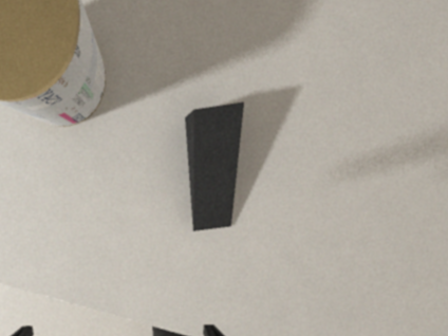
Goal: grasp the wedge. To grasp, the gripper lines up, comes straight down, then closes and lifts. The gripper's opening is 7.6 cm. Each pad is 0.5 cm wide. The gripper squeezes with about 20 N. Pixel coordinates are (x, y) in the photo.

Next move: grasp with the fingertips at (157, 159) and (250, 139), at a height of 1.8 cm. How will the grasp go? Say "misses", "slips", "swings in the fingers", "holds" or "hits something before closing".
holds
